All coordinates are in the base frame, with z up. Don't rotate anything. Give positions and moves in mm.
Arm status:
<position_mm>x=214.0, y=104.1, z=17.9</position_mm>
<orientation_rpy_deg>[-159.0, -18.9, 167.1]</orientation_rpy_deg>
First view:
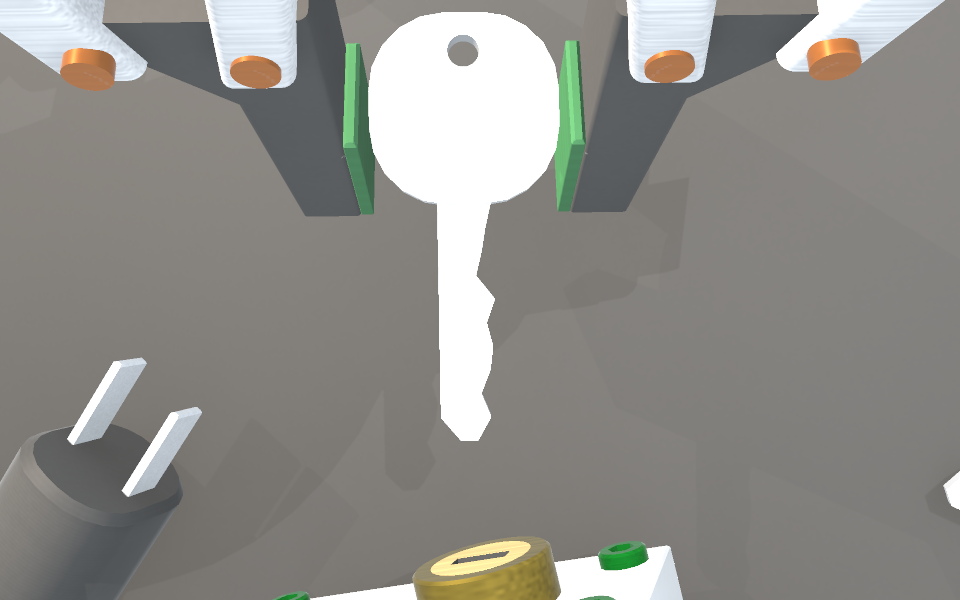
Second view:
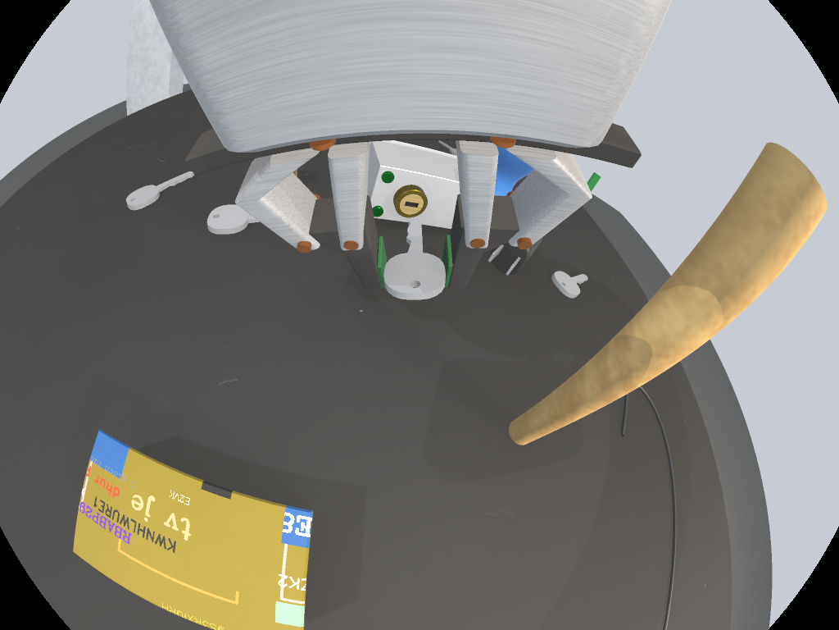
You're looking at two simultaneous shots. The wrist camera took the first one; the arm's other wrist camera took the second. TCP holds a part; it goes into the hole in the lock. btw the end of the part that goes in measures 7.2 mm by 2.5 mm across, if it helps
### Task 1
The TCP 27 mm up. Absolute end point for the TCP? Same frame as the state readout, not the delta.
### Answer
x=214.0, y=104.1, z=44.9
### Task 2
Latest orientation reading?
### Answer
[-159.0, -18.9, 167.1]
